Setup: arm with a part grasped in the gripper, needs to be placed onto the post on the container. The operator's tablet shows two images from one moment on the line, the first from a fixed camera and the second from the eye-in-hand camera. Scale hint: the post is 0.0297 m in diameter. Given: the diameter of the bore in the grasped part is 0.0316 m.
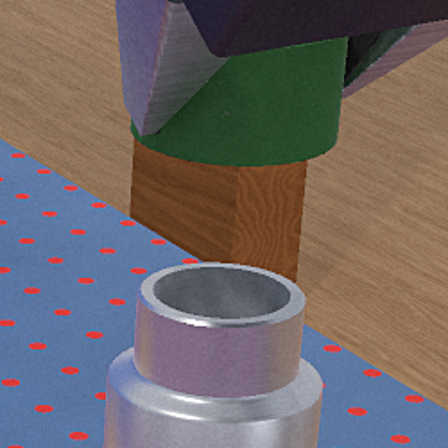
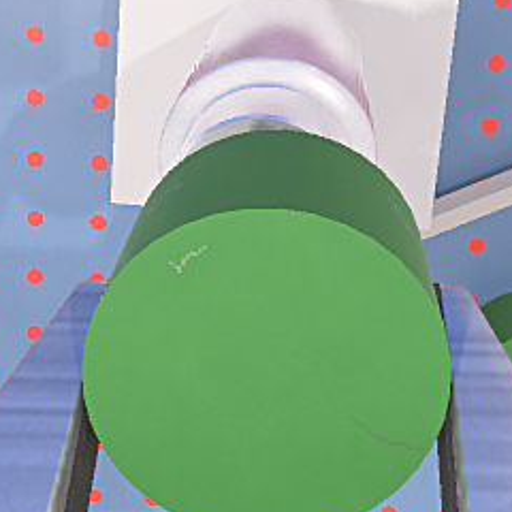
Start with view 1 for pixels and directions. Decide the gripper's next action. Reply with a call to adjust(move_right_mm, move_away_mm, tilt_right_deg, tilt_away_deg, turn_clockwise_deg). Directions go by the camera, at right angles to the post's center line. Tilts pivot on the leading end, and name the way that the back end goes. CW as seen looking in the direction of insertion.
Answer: adjust(0.1, -6.6, 0, 0, 0)
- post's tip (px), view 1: (221, 292)
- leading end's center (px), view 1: (233, 133)
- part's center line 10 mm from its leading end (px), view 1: (237, 77)
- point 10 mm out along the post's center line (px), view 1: (225, 239)
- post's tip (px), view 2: (260, 205)
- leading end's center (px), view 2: (276, 267)
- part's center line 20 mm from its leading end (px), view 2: (267, 377)
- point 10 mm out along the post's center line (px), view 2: (255, 237)
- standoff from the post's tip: 27 mm
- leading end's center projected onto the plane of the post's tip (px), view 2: (286, 174)
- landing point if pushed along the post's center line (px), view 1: (221, 278)
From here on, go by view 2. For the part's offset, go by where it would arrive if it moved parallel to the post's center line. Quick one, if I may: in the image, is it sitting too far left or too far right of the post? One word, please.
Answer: right
